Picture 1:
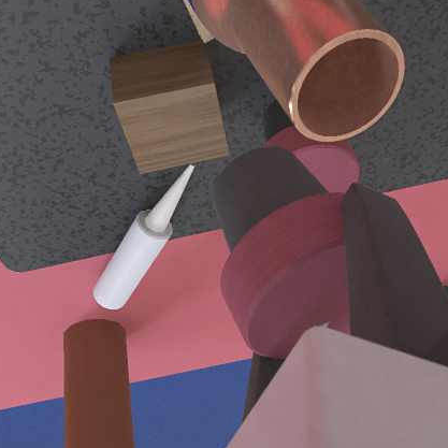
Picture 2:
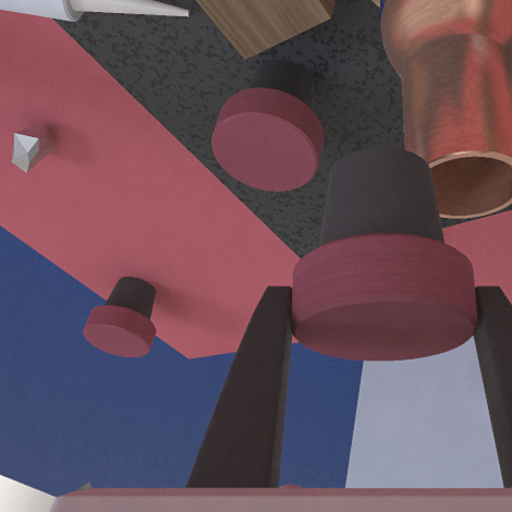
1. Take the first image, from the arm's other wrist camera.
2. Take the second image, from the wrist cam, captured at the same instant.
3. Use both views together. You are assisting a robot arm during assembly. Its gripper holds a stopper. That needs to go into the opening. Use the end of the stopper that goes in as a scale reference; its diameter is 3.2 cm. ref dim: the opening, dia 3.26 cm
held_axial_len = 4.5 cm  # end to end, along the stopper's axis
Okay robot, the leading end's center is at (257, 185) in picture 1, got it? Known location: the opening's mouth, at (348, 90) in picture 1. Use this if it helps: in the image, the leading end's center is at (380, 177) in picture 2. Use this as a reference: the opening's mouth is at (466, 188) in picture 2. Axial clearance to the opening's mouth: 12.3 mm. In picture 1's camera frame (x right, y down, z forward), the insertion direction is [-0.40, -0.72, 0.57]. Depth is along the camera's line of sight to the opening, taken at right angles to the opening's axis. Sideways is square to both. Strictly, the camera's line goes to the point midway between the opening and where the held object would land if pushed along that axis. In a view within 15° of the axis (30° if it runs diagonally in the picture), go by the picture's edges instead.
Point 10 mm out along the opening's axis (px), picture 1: (365, 110)
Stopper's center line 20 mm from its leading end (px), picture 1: (286, 234)
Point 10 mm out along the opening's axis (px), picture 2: (469, 216)
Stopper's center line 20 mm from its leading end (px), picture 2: (381, 244)
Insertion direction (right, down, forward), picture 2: [0.00, -0.91, 0.41]
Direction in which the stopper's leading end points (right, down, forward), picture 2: [0.00, -0.92, 0.39]
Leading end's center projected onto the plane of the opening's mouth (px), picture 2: (379, 140)
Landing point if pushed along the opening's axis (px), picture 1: (241, 158)

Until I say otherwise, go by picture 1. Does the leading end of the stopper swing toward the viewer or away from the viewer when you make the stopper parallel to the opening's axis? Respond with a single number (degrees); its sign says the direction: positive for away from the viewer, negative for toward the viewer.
+1

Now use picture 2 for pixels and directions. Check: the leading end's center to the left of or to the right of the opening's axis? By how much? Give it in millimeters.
Left, 24.3 mm

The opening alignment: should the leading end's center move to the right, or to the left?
Right

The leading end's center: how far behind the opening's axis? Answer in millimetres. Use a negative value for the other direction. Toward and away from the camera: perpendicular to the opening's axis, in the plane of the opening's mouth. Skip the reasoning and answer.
-27.5

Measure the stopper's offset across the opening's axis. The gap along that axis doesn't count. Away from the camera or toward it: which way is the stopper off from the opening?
toward
